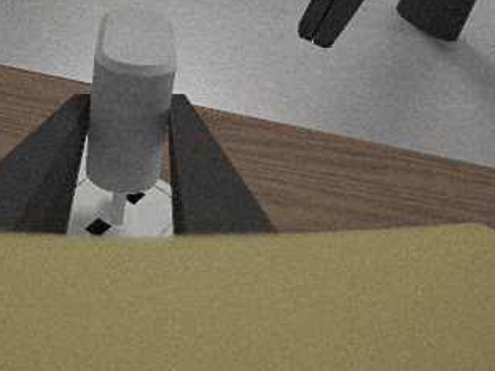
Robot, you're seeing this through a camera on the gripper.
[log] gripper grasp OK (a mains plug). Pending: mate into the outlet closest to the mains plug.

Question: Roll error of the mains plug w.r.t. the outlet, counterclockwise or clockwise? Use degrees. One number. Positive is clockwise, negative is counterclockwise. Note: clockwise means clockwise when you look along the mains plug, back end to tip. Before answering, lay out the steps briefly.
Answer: Across its tip, its midline runs from [111, 196] to [123, 198]
Matched to the outlet, that would run from [112, 194] to [122, 199]
So it's rolled about 31° counterclockwise
Answer: -31

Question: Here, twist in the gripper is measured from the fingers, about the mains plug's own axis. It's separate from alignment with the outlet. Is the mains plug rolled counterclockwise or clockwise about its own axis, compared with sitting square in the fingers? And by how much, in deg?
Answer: 1° counterclockwise

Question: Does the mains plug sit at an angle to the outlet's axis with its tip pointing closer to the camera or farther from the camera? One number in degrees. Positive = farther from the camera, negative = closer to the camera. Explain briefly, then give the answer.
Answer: If it were straight, the mains plug would be seen about 48° from end-on
It's seen about 51° from end-on
Its back end leans 51 - 48 = 3° farther from the camera, so its tip points closer to the camera
Answer: -3

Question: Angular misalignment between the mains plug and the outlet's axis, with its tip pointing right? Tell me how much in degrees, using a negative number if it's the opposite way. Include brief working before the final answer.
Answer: Tip at [117, 197]
50 mm back along its center line: [134, 60]
If it were straight, that would be at [155, 69]
The difference has a component of 22.9 px left
At about 3.55 px/mm, that's 22.9 / 3.55 = 6.5 mm
Its back end leans asin(6.5 / 50) = 7° that way, so its tip points right
Answer: 7

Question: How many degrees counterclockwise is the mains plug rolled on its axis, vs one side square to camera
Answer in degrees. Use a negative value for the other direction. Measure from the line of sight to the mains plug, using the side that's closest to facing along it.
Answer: 2

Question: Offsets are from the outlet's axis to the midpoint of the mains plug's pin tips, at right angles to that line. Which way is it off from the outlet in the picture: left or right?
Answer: Left

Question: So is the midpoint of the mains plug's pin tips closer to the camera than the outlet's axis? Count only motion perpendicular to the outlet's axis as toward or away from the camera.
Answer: Yes

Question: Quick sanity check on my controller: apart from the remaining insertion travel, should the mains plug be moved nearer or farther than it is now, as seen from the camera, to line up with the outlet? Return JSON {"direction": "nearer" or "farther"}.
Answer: {"direction": "farther"}

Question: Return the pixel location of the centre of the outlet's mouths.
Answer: [116, 211]

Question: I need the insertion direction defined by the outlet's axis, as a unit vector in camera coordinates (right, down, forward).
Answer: [-0.24, 0.81, 0.53]

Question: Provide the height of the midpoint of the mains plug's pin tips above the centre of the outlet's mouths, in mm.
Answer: 8.3

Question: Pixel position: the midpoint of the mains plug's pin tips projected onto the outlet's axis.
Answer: [121, 193]

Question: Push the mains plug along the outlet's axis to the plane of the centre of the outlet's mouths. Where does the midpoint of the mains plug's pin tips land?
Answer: [112, 214]
